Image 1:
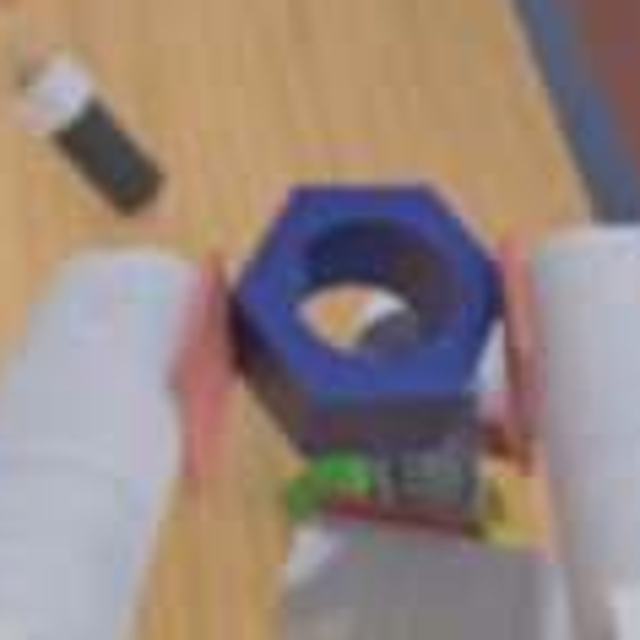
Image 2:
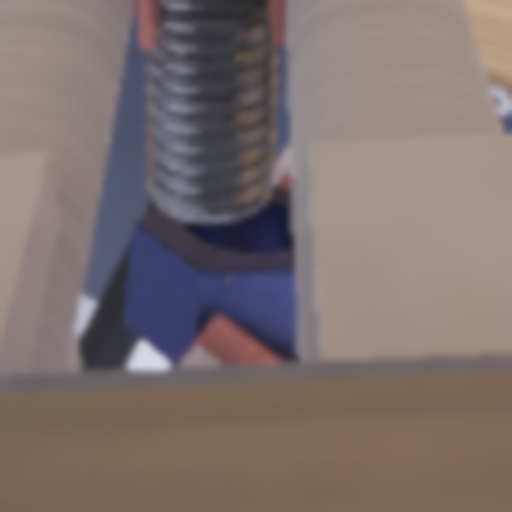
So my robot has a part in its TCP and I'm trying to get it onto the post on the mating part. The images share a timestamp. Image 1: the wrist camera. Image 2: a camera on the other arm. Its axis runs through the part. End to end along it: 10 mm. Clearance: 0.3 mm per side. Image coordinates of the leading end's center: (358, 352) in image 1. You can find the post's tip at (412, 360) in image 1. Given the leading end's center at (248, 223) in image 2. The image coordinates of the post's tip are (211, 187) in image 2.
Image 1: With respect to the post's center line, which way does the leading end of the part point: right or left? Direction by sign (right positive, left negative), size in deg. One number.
-12
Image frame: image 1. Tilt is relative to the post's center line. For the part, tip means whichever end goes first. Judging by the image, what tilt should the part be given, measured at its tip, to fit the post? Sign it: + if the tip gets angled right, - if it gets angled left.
12°
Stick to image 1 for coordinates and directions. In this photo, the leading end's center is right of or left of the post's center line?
left
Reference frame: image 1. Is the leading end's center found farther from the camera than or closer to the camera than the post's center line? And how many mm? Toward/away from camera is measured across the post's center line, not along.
closer, 2.1 mm
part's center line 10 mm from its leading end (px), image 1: (375, 287)
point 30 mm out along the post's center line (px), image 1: (393, 149)
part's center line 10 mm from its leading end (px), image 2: (239, 322)
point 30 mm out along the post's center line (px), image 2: (207, 450)
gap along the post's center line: 6.2 mm
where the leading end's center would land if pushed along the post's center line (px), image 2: (249, 166)
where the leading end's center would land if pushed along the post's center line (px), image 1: (363, 387)
